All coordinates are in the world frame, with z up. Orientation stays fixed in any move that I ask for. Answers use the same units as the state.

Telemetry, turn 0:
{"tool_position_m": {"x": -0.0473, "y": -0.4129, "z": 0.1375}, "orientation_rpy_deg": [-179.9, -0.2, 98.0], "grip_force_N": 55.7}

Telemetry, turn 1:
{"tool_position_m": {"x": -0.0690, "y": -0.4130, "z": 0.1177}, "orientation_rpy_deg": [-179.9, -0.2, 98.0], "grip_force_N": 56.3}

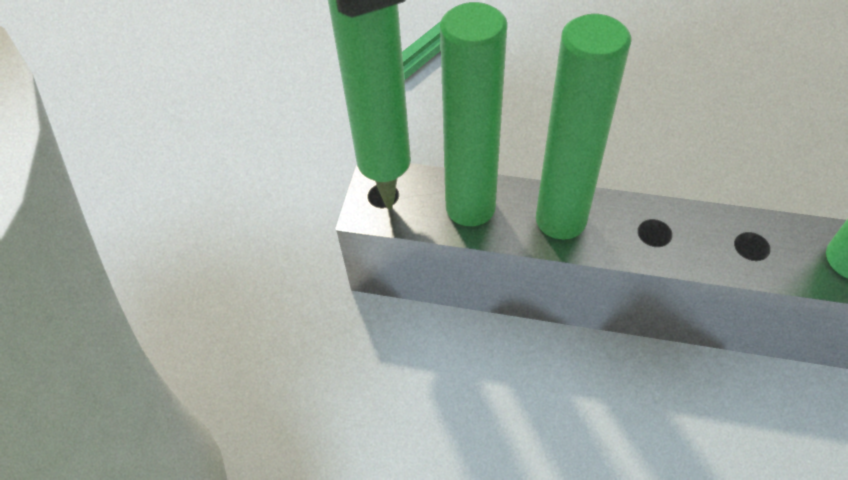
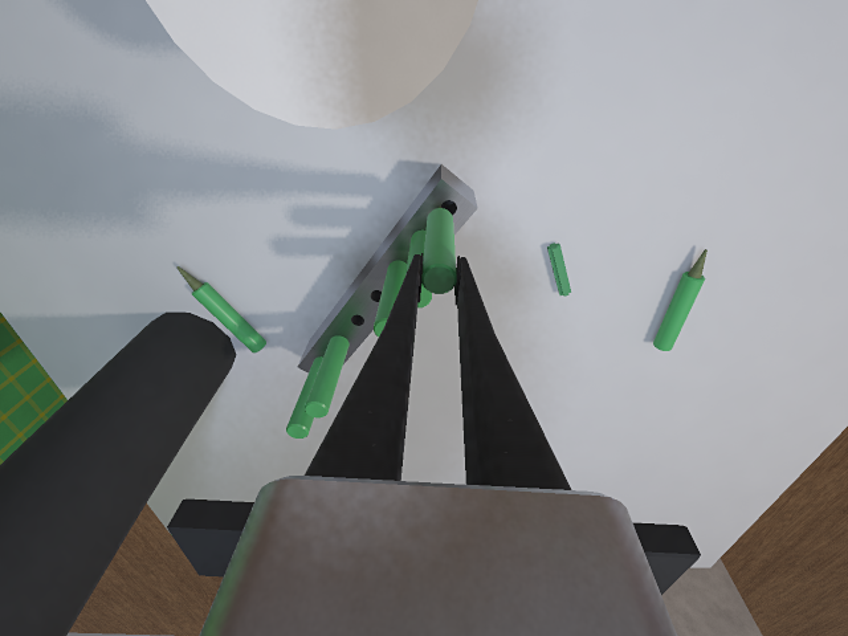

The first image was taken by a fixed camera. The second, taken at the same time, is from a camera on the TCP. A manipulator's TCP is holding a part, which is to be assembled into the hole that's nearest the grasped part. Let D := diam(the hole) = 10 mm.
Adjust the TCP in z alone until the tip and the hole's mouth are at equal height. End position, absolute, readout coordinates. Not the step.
{"x": -0.0690, "y": -0.4130, "z": 0.1175}
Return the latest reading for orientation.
[-179.9, -0.2, 98.0]
